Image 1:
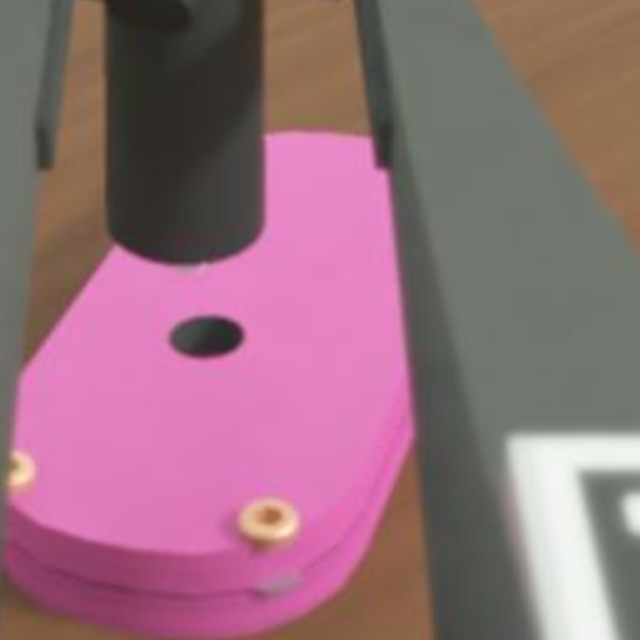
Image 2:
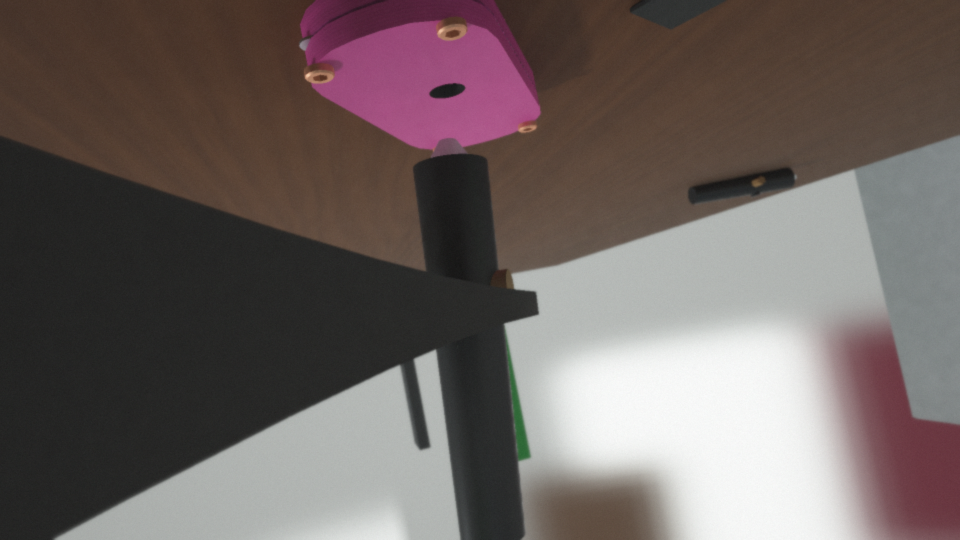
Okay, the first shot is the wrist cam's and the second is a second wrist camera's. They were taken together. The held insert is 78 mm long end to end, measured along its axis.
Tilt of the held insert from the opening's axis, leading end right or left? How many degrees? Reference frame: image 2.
Right, 4°

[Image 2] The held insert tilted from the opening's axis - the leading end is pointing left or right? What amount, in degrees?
Right, 4°

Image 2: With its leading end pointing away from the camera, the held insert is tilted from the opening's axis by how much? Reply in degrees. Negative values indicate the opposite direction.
1

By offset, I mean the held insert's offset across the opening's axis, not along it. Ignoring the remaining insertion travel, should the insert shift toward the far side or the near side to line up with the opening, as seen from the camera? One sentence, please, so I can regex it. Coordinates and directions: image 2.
It should shift toward the far side.

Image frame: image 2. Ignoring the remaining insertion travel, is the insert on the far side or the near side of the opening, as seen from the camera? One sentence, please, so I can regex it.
It is on the near side.

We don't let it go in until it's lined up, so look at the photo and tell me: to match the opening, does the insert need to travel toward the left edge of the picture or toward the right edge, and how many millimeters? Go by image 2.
Toward the right edge, 2.0 mm

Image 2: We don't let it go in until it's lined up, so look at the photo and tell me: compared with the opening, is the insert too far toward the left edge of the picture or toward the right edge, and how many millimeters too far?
Toward the left edge, 2.0 mm

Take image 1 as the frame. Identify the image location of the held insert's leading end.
x=186, y=262

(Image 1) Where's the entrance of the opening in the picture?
x=206, y=336

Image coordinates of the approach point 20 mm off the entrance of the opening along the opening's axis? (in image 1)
x=196, y=162

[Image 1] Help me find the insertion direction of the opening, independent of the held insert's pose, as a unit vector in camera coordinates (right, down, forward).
[0.05, 0.91, 0.41]

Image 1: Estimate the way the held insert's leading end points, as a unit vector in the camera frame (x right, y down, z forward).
[0.00, 0.88, 0.47]

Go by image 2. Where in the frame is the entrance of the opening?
x=447, y=91

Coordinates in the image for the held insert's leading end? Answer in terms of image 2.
x=447, y=141

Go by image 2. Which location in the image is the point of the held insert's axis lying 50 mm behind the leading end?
x=476, y=389

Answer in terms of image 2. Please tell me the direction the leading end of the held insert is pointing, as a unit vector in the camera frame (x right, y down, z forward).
[-0.12, -0.99, 0.08]

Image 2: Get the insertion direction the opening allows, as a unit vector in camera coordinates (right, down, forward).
[-0.19, -0.98, 0.06]

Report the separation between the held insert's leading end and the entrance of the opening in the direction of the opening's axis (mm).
12.2 mm

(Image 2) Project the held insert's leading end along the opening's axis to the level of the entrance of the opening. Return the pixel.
x=436, y=83

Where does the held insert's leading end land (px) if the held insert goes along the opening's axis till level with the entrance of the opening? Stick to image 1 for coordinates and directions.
x=193, y=368

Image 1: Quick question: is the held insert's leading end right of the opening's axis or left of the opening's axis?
Left

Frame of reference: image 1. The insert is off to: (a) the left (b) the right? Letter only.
a
